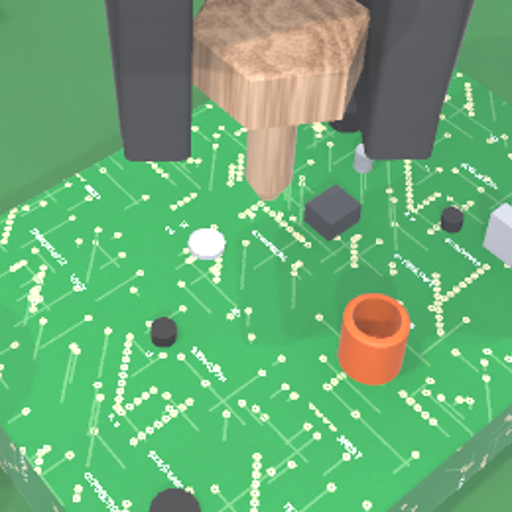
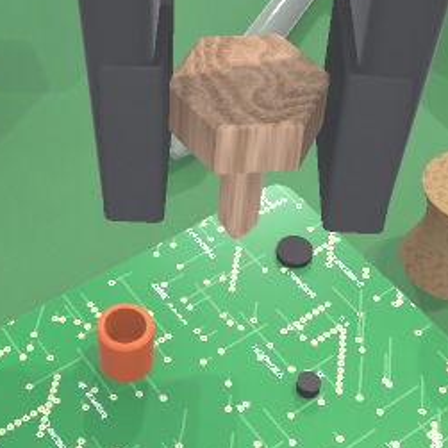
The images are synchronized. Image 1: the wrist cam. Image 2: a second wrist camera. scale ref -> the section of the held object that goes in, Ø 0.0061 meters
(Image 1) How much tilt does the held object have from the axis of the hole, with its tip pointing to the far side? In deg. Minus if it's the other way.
1.3
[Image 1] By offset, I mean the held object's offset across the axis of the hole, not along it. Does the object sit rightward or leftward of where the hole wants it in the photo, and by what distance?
Leftward, 17 mm
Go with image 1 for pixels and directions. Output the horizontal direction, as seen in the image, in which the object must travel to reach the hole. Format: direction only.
right
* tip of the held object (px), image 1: [267, 193]
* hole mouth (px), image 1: [377, 317]
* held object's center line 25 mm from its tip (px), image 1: [278, 48]
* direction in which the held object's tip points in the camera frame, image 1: [0.00, 0.75, 0.66]
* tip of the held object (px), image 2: [236, 232]
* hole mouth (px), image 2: [125, 325]
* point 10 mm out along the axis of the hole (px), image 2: [123, 288]
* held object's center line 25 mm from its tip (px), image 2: [247, 104]
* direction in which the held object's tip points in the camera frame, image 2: [0.00, 0.74, 0.67]
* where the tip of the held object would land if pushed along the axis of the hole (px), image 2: [228, 334]
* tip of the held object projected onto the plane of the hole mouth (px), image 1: [258, 314]
